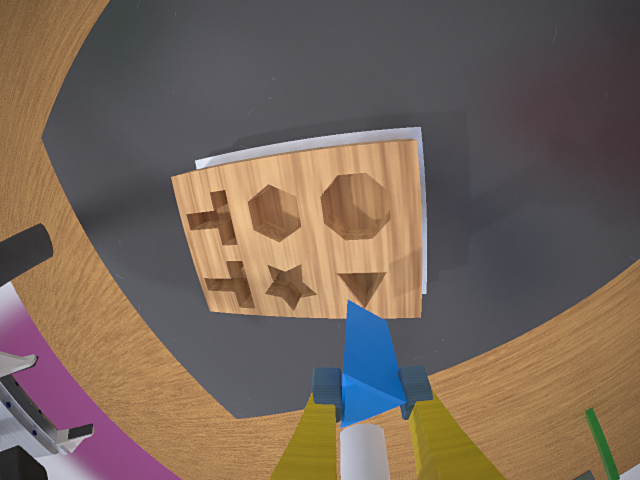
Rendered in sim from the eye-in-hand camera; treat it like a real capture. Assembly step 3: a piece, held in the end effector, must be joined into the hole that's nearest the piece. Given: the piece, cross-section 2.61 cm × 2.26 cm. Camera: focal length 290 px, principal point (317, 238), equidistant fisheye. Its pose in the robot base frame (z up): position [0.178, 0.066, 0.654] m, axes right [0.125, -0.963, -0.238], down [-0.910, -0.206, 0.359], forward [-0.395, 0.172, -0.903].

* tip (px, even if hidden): (360, 319)
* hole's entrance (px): (362, 285)
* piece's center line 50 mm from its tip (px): (362, 366)
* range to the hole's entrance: 19.2 cm
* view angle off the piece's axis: 24°
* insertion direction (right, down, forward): [0.24, -0.36, 0.90]
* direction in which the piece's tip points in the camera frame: [0.12, -0.13, 0.98]
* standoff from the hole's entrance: 31 mm
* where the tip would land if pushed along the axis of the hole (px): (365, 291)
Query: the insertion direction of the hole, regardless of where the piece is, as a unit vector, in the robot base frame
[0.00, 0.00, -1.00]
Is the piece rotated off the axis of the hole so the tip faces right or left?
left
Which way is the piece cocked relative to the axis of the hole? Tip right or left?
left
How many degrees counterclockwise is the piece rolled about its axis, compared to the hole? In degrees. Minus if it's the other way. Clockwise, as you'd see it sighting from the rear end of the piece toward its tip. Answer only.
-35
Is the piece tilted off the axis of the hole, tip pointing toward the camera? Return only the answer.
no
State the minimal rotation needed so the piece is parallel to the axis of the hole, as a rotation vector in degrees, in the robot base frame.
[-5, -15, 0]
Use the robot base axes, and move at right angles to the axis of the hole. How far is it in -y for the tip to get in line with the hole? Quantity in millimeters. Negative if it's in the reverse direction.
-3
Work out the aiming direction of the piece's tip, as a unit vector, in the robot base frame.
[-0.26, 0.08, -0.96]
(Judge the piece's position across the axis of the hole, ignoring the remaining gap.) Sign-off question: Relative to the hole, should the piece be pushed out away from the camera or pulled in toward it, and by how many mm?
In toward the camera, 4 mm
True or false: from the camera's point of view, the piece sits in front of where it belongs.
False
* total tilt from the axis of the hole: 16°
